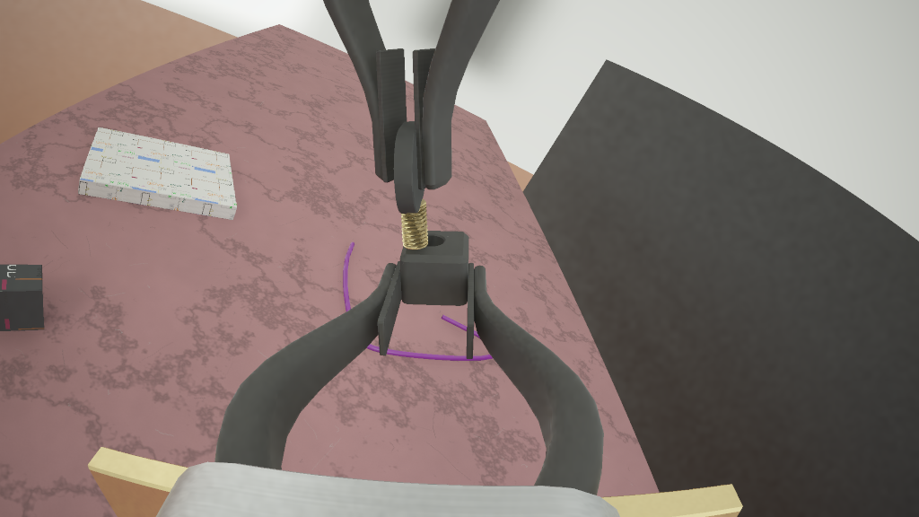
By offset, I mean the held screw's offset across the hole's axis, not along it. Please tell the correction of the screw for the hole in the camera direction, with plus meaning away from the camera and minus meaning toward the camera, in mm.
+6 mm

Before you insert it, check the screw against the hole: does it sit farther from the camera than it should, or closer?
Closer

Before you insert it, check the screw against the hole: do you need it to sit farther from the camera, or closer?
Farther

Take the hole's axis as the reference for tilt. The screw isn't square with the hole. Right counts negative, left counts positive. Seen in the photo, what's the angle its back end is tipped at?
2°

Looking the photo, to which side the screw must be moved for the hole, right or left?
Right

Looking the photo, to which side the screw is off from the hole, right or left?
Left
